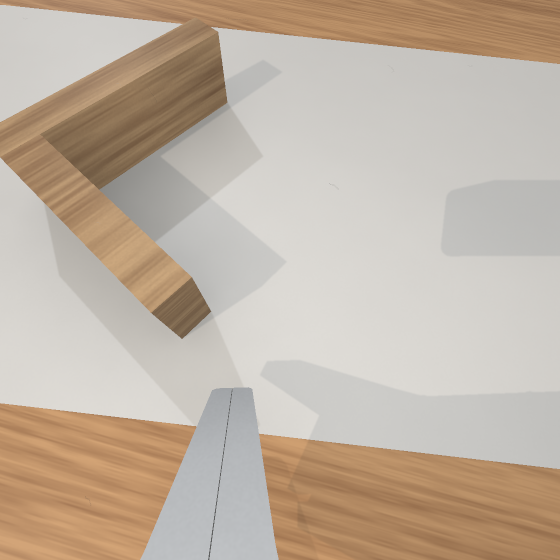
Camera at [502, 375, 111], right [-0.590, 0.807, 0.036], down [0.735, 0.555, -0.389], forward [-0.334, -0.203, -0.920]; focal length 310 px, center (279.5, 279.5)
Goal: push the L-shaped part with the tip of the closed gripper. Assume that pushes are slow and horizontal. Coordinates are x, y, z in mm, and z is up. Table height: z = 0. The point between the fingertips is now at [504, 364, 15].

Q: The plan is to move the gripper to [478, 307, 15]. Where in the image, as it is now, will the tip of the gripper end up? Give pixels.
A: [155, 229]

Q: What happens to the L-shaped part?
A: It slides along with almost no turn.

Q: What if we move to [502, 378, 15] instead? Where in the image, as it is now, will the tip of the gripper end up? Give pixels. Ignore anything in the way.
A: [274, 418]

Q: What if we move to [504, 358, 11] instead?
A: [219, 380]
